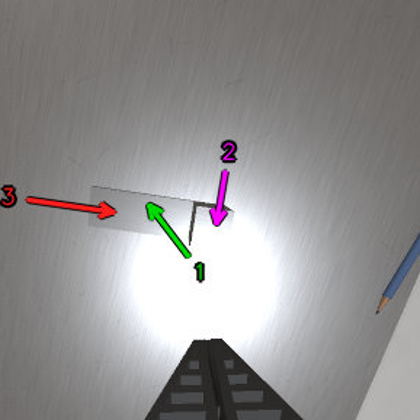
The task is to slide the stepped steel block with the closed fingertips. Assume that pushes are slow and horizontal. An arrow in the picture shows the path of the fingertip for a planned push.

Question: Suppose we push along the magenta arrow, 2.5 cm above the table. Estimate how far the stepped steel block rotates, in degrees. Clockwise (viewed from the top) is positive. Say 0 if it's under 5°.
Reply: 36
